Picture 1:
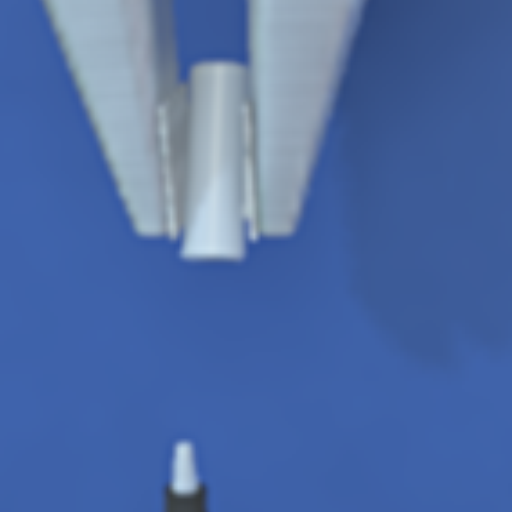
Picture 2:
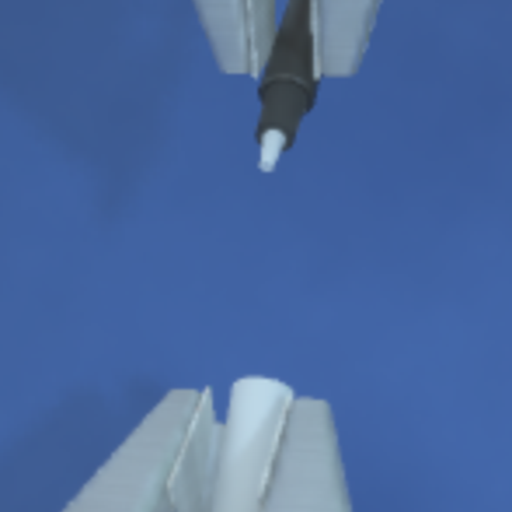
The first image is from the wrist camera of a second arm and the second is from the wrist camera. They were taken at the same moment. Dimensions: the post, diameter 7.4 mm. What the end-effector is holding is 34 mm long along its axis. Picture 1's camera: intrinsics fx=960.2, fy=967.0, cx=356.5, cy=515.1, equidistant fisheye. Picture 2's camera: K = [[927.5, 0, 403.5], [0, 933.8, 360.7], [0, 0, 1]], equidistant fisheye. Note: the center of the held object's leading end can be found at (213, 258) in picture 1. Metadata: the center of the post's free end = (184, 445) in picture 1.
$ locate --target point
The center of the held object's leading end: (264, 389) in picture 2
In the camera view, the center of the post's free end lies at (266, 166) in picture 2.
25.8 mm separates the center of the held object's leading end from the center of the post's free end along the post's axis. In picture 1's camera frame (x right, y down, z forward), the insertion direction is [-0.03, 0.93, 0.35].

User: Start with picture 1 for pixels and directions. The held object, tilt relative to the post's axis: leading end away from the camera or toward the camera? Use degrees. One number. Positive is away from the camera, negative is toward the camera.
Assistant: -9

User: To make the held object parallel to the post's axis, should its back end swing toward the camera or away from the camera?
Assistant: Toward

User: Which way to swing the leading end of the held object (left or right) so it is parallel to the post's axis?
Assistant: Right

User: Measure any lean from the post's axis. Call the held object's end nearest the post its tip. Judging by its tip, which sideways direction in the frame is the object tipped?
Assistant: Left

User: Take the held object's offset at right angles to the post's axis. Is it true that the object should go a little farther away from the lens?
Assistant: No

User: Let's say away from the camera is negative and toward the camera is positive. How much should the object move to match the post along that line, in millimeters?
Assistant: +26.2 mm
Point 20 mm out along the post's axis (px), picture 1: (182, 315)
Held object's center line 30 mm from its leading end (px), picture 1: (219, 89)
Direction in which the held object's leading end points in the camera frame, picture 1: [-0.03, 0.98, 0.20]
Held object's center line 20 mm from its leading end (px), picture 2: (246, 503)
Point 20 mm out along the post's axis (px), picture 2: (240, 260)
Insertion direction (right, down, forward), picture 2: [0.10, -0.83, 0.55]
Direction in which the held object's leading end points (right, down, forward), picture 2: [0.09, -0.91, 0.42]
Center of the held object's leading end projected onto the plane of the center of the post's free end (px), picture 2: (289, 271)
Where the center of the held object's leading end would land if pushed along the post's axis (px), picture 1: (213, 402)

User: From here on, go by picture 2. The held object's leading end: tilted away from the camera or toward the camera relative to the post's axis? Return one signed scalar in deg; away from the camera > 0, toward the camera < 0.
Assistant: -9

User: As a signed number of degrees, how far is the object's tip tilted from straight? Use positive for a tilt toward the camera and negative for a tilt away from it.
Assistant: +9°

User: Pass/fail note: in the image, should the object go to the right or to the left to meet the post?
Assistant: To the left

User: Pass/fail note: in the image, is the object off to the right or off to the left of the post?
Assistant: Off to the right
